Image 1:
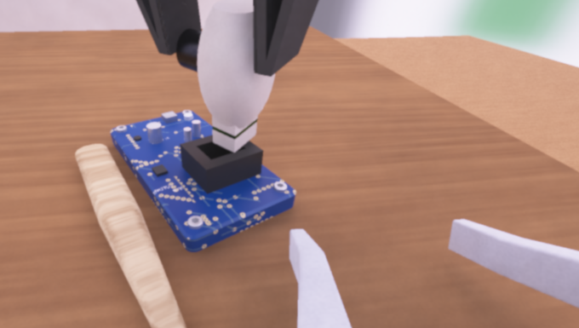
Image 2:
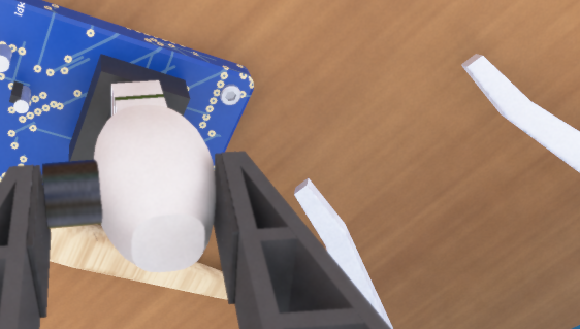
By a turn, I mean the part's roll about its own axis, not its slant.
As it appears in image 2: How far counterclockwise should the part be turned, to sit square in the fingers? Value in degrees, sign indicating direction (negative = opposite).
3
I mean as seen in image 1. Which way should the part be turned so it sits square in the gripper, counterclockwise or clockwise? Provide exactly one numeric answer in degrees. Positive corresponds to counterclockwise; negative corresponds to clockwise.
3
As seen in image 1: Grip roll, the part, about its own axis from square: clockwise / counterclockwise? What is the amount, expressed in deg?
3° clockwise
